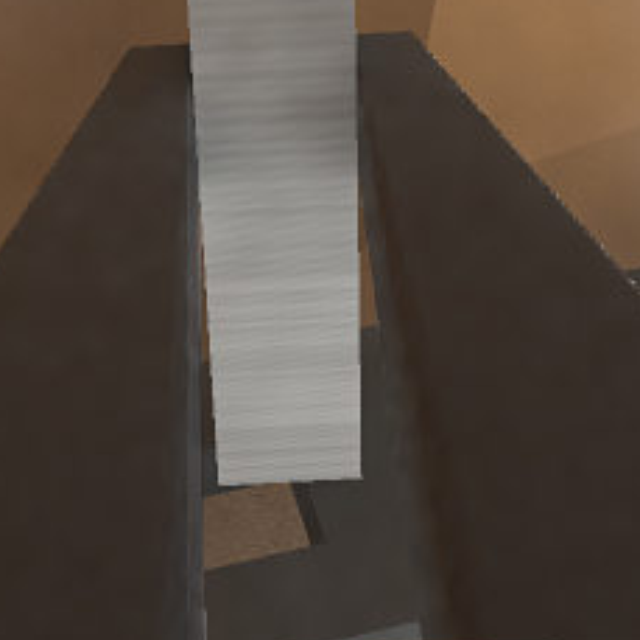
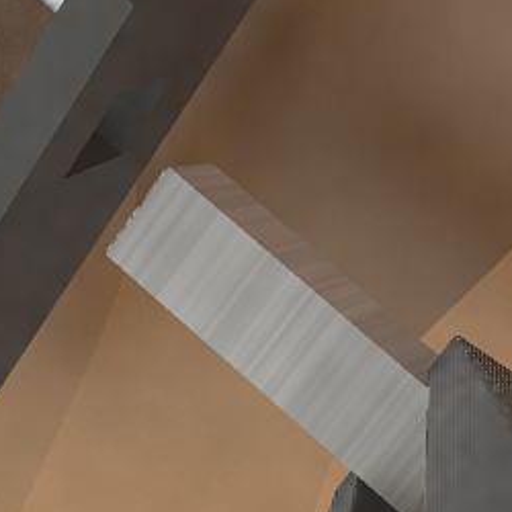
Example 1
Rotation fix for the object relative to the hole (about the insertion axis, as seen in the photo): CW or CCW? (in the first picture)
CCW

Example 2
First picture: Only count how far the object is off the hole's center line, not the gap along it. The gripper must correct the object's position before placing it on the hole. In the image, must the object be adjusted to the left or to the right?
To the left

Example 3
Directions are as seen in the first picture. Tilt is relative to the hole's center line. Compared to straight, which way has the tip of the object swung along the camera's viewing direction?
Away from the camera

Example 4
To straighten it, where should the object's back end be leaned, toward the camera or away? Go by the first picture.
It should be leaned away from the camera.

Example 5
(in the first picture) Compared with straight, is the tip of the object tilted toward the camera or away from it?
The tip is tilted 2° away from the camera.

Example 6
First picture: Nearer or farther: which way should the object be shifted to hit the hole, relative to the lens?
Nearer

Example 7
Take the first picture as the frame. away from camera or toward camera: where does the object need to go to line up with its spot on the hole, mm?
toward camera, 1 mm
